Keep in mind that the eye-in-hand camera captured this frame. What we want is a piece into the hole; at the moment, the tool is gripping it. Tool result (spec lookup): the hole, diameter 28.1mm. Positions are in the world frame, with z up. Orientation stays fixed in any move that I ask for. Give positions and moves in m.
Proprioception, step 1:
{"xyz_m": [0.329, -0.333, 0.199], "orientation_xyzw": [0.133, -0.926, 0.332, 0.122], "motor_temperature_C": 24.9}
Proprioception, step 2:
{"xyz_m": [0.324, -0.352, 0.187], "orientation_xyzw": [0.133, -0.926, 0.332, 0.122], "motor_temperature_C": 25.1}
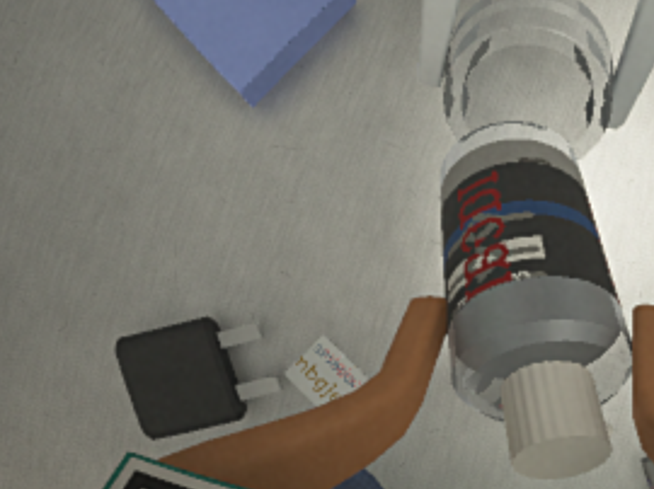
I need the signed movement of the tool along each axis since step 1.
[-0.005, -0.019, -0.012]

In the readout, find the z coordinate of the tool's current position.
0.187

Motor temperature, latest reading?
25.1 C
